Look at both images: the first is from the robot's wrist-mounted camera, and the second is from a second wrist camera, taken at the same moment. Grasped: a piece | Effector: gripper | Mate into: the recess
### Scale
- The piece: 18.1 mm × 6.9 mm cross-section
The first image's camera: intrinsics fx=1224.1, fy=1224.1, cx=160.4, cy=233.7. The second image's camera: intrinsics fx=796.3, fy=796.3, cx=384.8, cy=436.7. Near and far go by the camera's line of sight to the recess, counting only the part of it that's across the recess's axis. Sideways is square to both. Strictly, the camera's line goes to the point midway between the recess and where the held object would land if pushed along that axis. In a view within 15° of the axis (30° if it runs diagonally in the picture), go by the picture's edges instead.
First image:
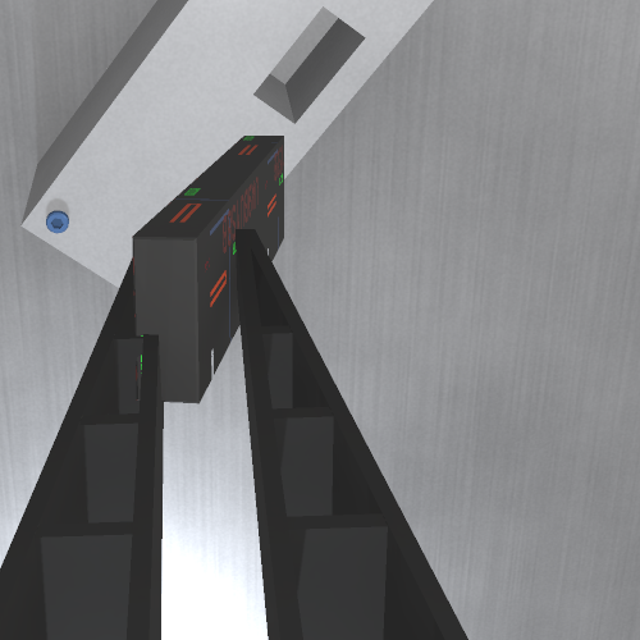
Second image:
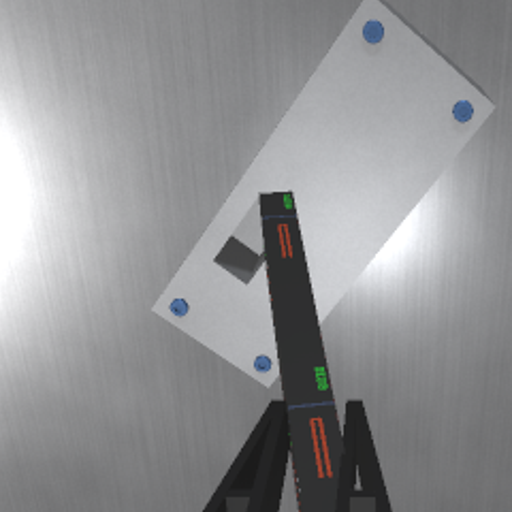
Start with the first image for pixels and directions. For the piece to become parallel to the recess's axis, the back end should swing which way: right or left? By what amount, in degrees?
right, 7°

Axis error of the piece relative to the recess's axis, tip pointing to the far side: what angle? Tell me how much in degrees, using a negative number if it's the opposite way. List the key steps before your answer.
Tip at [264, 187]
50 mm back along its center line: [220, 246]
If it were straight, that would be at [287, 331]
The difference has a component of 89.3 px to the near side
At about 6.45 px/mm, that's 89.3 / 6.45 = 13.8 mm
Its back end leans asin(13.8 / 50) = 16° that way, so its tip points to the far side
So: 16

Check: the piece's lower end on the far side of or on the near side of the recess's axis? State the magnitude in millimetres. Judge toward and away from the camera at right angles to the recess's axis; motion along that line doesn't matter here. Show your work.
The first image: tip at [264, 187], recess at [308, 66]
The second image: tip at [278, 231], recess at [253, 240]
Let g be the gap along the axis, d the offset away from the first image's camera, and s the offset to the right in the first image
s ≈ -12.9 mm
In the first image it looks 17.5 mm out along the axis: 0.32 g + 0.94 d + 0.08 s = 17.5
In the second image it looks -4.2 mm out along the axis: 0.33 g - 0.71 d + 0.62 s = -4.2
Solving: g = 31.1 mm, d = 9.1 mm
So: far side, 9.1 mm

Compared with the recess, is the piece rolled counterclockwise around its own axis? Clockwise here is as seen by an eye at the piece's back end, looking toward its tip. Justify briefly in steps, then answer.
Across its tip, its midline runs from [244, 186] to [284, 187]
Matched to the recess, that would run from [248, 174] to [279, 199]
So it's rolled about 39° counterclockwise
So: yes

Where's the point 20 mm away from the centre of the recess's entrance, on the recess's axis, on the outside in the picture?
[319, 101]

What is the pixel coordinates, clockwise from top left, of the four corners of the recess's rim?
[323, 6], [365, 37], [294, 124], [253, 94]

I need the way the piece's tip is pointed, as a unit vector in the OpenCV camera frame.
[0.20, -0.20, 0.96]

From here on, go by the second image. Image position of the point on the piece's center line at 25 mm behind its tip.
[289, 299]

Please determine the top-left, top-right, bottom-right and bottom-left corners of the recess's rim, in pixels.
[260, 193], [295, 220], [247, 285], [212, 260]

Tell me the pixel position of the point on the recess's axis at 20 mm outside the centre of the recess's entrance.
[241, 266]

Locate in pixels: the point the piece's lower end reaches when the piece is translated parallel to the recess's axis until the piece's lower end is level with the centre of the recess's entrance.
[293, 194]

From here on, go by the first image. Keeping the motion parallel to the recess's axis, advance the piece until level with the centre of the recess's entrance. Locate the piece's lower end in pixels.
[254, 124]
